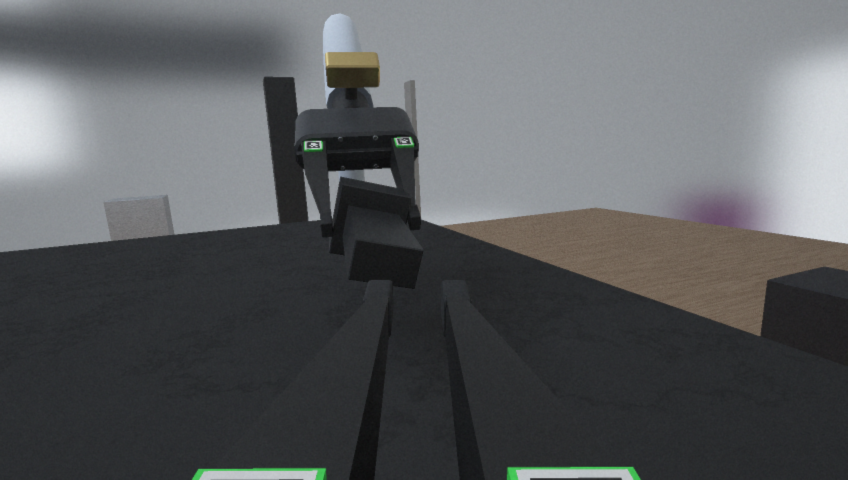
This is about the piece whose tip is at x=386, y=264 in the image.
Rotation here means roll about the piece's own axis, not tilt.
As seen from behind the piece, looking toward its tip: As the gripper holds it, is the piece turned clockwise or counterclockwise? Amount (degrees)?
counterclockwise, 14.8°

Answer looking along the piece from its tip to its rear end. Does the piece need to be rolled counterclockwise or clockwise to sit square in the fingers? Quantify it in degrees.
counterclockwise, 14.8°
